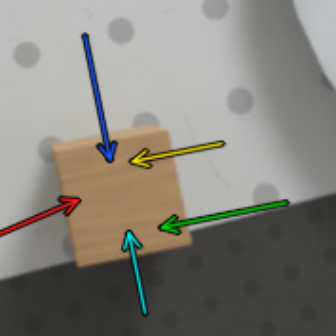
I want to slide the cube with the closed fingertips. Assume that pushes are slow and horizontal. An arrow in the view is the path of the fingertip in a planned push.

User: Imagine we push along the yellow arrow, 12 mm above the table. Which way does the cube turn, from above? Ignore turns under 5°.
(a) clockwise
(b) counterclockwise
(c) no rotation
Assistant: b
